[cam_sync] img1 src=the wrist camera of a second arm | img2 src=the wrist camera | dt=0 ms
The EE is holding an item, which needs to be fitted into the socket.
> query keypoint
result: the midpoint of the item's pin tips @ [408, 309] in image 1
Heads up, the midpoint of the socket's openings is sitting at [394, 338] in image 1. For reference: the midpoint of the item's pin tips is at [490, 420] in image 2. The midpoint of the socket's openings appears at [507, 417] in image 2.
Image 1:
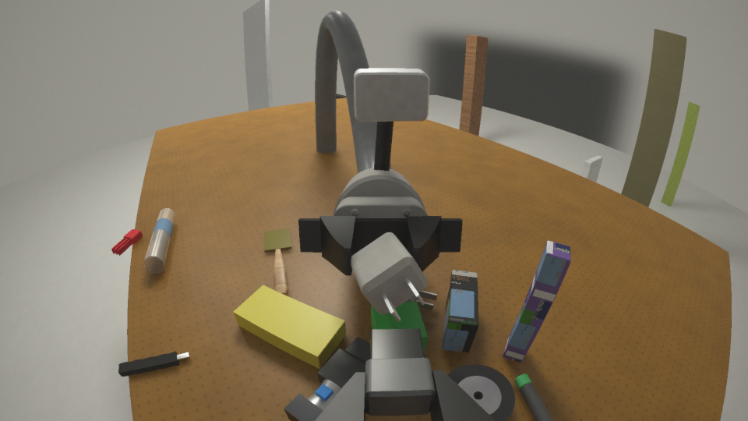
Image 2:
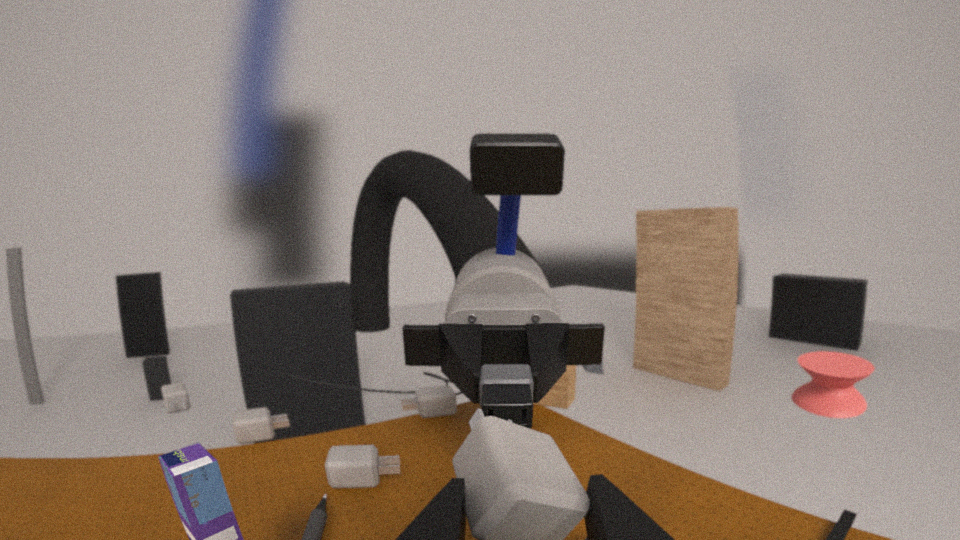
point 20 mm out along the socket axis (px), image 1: [392, 308]
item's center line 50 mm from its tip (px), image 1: [378, 256]
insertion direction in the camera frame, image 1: [0.00, 0.36, -0.93]
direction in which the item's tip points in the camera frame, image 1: [0.25, 0.32, -0.92]
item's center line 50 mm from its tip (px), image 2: [536, 526]
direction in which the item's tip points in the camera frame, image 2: [-0.21, -0.25, 0.95]
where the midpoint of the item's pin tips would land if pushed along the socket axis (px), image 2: [490, 403]
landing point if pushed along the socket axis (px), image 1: [411, 327]
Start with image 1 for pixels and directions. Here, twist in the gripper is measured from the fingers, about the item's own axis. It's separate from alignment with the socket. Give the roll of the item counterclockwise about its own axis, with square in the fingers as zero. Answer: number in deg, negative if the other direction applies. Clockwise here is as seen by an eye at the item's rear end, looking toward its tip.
-32
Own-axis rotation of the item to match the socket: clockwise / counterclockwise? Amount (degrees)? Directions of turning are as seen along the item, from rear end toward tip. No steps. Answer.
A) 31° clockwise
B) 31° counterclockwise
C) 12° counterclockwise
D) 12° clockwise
B
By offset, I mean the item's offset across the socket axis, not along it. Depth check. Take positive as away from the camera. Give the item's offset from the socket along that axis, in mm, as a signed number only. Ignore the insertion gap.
-5.4
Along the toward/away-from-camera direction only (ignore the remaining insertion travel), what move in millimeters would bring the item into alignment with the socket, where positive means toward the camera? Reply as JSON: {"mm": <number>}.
{"mm": -5.4}
